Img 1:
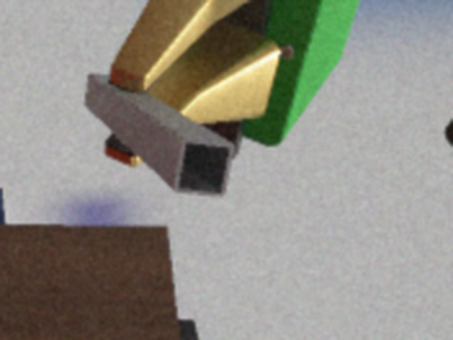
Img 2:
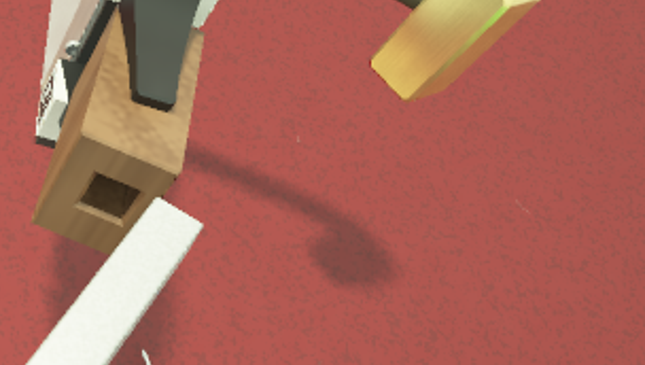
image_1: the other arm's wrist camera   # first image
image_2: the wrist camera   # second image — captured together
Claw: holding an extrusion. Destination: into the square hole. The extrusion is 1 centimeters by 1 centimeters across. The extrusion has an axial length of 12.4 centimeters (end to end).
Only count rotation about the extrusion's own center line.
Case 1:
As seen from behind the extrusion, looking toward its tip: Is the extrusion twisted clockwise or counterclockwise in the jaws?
counterclockwise
